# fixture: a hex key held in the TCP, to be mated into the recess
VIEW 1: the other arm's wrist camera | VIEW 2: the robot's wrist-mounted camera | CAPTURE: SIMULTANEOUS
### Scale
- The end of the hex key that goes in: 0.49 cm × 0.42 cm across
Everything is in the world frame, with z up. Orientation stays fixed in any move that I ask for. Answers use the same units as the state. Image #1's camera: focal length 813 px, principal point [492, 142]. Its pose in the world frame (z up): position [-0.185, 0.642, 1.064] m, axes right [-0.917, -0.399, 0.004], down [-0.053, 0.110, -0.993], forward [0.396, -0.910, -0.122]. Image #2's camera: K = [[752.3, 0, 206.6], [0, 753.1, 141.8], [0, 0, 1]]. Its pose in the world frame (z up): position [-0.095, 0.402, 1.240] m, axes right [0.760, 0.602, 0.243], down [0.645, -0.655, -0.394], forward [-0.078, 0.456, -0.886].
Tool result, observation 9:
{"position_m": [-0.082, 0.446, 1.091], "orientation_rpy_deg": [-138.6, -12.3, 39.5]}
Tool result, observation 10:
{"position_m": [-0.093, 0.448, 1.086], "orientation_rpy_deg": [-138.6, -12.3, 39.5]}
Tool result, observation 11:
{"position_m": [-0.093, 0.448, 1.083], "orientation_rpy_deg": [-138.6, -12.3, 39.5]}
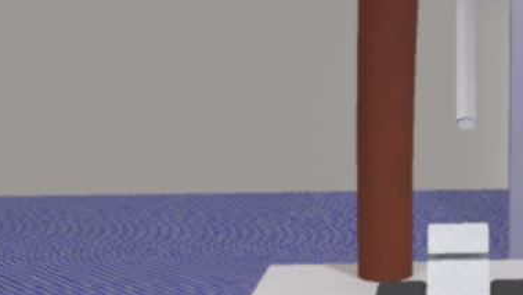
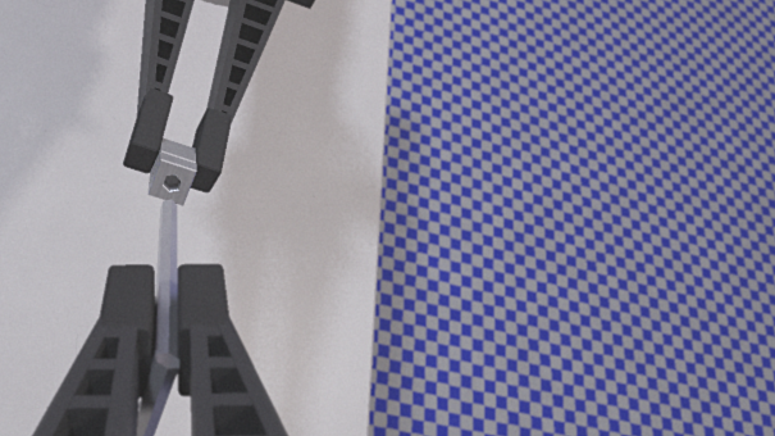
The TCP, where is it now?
[-0.093, 0.448, 1.083]
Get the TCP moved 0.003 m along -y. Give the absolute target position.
[-0.093, 0.445, 1.083]
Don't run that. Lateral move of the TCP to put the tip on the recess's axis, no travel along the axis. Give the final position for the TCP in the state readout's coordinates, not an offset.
[-0.091, 0.447, 1.081]
